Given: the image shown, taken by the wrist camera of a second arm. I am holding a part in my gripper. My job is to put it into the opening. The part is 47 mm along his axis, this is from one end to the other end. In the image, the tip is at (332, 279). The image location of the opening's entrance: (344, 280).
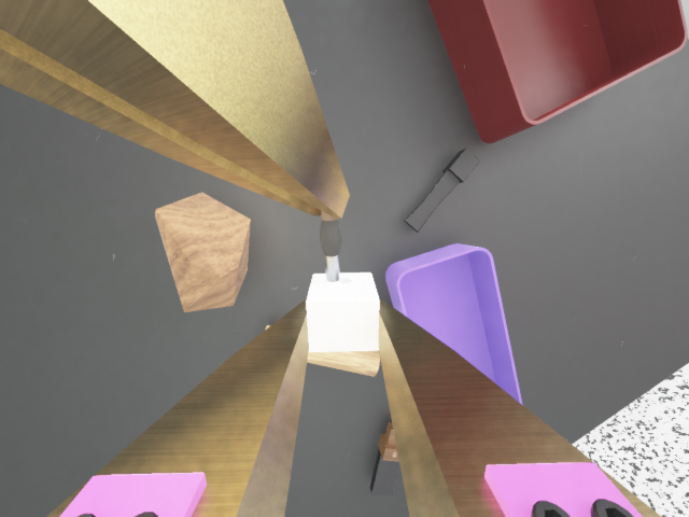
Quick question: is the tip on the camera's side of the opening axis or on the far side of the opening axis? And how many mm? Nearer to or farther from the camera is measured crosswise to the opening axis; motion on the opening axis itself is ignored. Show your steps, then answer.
Tip at (332, 279), opening at (344, 280)
Gap along the axis ≈ 0.4 mm
Pushed straight in, it lands at (332, 279)
Its miss has a component of 0.9 px away from the camera
Scale that way ≈ 0.79 px/mm
Offset = 0.9 / 0.79 = 1.1 mm
Answer: Far side, 1.1 mm
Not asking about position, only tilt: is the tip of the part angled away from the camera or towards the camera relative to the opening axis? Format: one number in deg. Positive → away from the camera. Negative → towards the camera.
5
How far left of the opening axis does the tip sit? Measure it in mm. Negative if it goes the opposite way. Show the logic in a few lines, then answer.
Tip at (332, 279), opening at (344, 280)
Gap along the axis ≈ 0.4 mm
Pushed straight in, it lands at (332, 279)
Its miss has a component of 11.5 px left
Scale that way ≈ 2.03 px/mm
Offset = 11.5 / 2.03 = 5.7 mm
Answer: 5.7
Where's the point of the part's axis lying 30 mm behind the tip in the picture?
(330, 219)
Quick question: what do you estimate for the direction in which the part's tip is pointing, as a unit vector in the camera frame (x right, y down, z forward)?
[0.03, 0.92, 0.39]
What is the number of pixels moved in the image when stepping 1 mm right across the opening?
2.0
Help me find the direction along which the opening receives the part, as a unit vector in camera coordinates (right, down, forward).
[0.02, 0.95, 0.31]
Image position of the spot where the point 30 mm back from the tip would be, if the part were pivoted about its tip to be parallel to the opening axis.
(331, 218)
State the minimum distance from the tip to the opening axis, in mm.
5.8 mm
